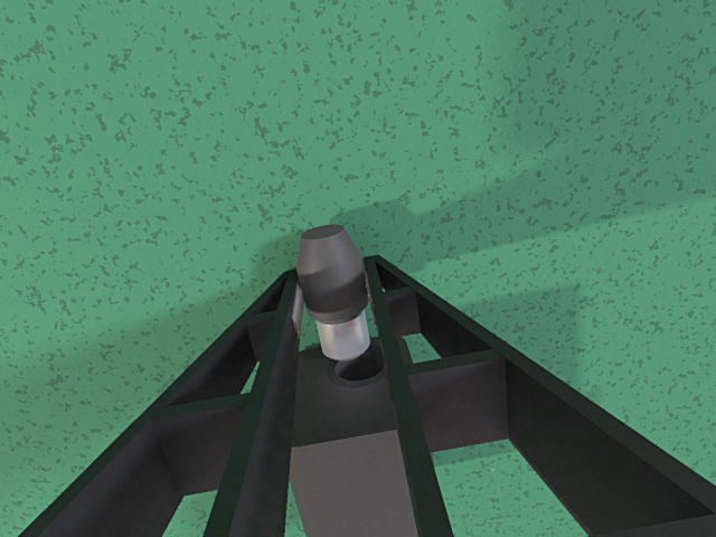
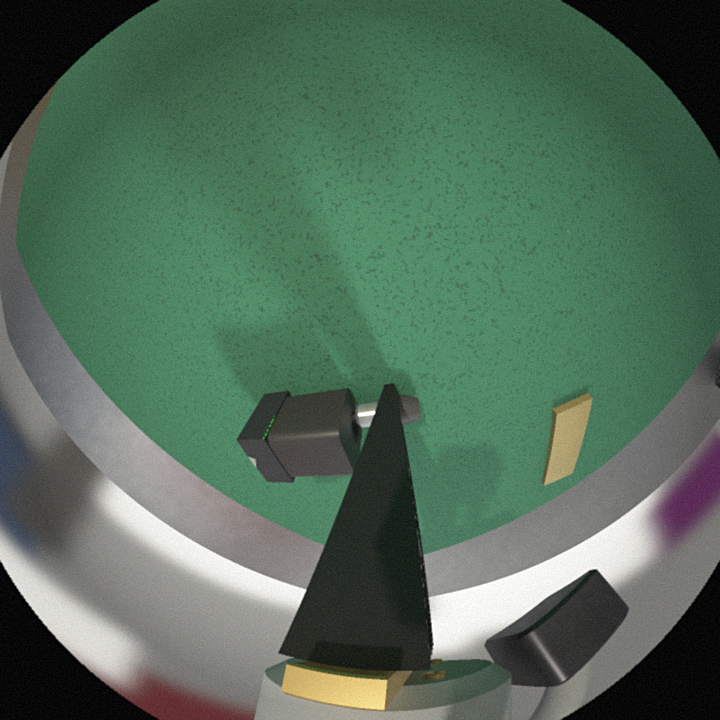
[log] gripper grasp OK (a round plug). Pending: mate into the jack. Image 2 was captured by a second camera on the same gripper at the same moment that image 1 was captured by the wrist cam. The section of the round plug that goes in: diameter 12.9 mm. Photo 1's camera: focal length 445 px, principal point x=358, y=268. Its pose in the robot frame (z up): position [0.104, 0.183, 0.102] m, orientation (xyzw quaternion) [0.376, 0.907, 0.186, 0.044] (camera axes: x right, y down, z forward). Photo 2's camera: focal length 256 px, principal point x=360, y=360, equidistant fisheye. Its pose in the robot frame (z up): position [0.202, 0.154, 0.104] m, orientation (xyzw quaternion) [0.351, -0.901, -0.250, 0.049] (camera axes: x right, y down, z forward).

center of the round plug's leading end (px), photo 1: x=347, y=351
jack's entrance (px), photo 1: x=360, y=365
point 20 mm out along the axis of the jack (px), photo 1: x=346, y=296
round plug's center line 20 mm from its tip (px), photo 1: x=333, y=284
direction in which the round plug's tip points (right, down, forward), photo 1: [0.17, 0.91, 0.37]
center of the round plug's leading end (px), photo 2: x=357, y=416
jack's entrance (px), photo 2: x=355, y=426
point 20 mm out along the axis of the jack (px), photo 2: x=391, y=422
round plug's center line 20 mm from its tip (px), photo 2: x=393, y=411
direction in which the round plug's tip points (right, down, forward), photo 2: [-0.97, 0.17, 0.19]
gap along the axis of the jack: 1.6 mm
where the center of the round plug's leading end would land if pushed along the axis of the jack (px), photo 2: x=354, y=416
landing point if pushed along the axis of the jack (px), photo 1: x=348, y=356
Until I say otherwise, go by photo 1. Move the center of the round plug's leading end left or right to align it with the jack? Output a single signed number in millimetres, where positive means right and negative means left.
2.6
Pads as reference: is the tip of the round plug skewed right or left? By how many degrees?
0°
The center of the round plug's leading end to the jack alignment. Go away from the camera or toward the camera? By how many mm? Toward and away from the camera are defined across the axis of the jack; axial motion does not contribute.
5.2 mm toward
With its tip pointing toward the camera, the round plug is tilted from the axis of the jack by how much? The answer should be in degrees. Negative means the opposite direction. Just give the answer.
0
